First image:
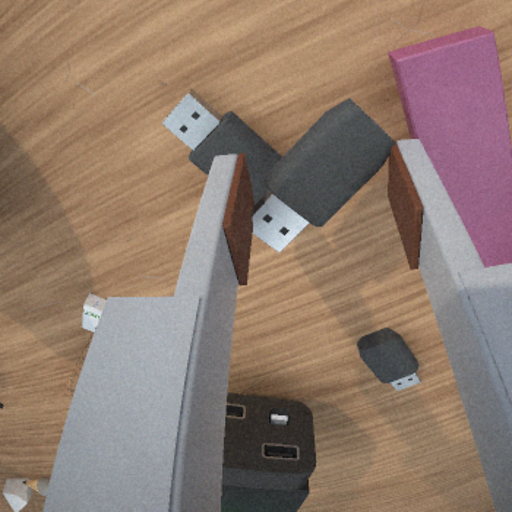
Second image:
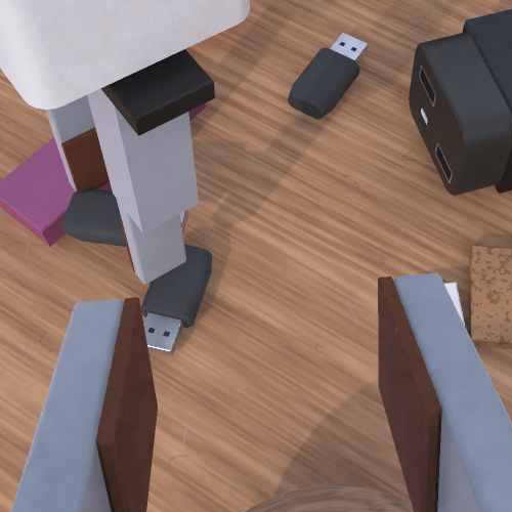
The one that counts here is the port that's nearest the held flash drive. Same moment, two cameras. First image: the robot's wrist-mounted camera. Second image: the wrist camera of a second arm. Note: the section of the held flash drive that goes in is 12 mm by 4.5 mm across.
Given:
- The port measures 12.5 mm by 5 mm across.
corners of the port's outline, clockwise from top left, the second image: (438, 144), (451, 173), (449, 181), (436, 153)
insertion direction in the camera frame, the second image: [0.95, -0.27, 0.14]
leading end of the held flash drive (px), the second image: (183, 226)
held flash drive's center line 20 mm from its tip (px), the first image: (315, 179)
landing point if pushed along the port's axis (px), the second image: (445, 156)
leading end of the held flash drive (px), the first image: (261, 235)

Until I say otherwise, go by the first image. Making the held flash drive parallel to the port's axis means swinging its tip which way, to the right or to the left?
right
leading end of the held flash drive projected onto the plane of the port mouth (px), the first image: (226, 418)

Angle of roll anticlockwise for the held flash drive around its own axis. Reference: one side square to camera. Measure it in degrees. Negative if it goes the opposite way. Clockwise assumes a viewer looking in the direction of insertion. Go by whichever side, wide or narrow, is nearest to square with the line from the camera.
20
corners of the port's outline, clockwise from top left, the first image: (212, 402), (243, 407), (242, 417), (211, 412)
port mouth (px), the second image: (443, 163)
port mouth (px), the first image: (227, 410)

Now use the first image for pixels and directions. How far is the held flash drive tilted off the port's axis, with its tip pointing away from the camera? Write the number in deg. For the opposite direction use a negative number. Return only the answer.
-9

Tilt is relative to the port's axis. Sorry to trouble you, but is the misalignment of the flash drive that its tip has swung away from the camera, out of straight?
No

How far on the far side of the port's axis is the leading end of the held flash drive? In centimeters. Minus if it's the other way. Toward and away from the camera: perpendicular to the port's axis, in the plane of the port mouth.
-0.39

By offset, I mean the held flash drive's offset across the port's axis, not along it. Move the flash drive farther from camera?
Yes
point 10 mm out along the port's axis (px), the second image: (416, 170)
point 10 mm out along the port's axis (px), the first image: (229, 397)
